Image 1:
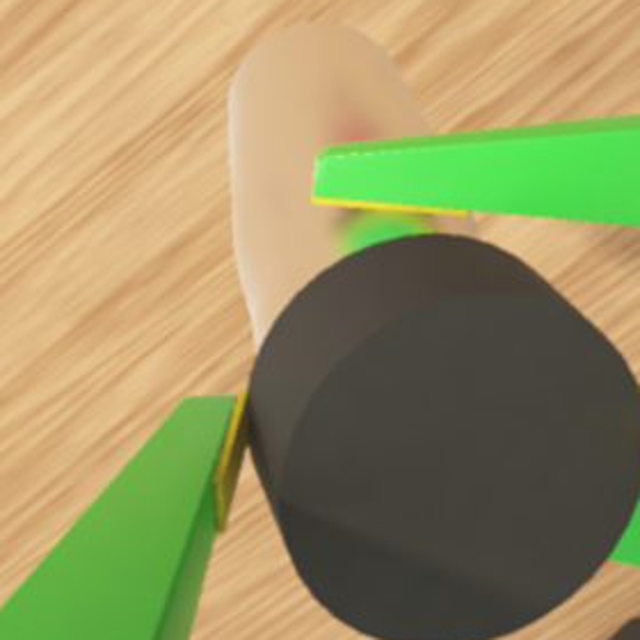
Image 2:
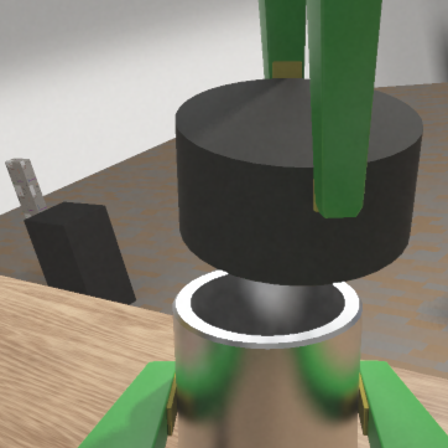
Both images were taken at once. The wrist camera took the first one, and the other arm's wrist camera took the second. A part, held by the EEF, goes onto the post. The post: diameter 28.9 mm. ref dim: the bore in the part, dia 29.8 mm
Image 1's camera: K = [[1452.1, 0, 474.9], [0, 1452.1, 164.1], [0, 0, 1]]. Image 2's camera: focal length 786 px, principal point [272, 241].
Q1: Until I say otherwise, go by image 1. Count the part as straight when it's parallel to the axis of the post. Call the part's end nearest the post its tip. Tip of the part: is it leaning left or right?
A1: Left.

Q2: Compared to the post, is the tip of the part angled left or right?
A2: Left.

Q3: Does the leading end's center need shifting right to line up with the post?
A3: No

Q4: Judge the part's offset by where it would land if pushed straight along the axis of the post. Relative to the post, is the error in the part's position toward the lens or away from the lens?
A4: Toward the lens
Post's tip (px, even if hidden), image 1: [396, 382]
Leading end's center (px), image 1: [417, 397]
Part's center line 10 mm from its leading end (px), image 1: [448, 442]
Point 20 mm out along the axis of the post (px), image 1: [423, 473]
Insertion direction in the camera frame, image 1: [-0.17, -0.27, 0.95]
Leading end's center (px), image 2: [294, 225]
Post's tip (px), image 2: [267, 299]
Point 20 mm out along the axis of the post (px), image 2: [267, 172]
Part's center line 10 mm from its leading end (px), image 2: [296, 162]
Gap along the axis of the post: 12 mm
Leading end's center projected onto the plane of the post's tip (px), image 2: [293, 299]
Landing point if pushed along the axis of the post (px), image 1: [401, 348]

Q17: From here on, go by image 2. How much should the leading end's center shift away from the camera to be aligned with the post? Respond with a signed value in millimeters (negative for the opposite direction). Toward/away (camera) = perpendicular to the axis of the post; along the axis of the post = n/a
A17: 0
